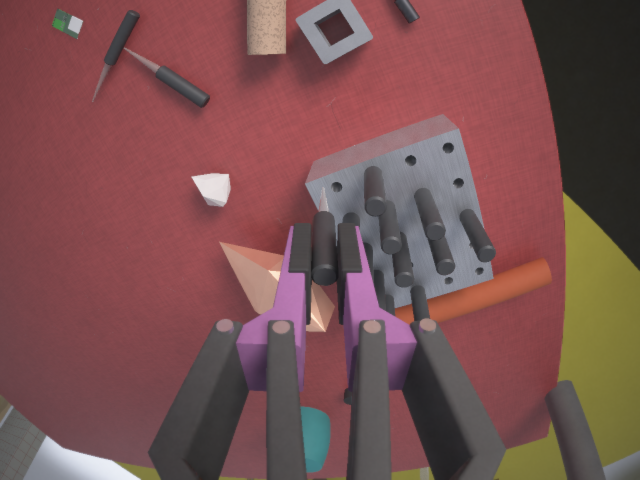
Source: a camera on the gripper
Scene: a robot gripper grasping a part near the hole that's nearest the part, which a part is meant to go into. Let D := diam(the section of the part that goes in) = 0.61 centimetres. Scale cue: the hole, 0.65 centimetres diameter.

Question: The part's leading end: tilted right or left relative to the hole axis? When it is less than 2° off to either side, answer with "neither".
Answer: Left
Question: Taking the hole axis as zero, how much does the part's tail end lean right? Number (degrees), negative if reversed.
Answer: 6
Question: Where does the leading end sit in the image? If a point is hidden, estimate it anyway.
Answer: (323, 187)
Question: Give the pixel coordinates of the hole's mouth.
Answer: (336, 187)
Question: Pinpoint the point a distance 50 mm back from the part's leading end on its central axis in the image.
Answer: (324, 235)
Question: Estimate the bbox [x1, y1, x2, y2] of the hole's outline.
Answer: [330, 181, 342, 192]
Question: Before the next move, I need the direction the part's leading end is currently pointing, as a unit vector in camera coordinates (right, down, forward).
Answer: [0.00, -0.54, 0.84]
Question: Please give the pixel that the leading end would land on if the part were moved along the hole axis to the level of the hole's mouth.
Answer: (324, 184)
